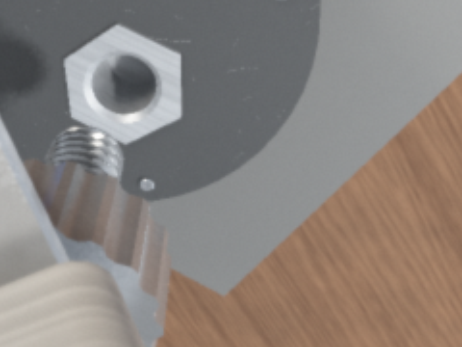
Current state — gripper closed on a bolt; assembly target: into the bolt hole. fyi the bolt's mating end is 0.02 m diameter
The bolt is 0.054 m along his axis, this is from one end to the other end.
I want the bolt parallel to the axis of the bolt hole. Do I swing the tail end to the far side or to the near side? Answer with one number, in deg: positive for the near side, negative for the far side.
0.7
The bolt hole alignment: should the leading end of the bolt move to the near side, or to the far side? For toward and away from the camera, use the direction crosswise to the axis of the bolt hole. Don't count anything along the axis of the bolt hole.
Far side
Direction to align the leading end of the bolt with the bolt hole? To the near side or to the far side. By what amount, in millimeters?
Far side, 1.2 mm
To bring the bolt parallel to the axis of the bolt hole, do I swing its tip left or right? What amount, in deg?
Right, 6.0°
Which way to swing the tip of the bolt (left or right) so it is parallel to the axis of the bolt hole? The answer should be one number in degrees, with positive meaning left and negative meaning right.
-6.0
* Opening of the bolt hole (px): (121, 88)
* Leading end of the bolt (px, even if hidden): (86, 155)
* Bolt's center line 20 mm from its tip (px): (71, 203)
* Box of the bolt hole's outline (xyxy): [89, 57, 155, 117]
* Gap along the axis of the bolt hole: 42.4 mm
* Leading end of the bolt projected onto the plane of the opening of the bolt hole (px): (122, 84)
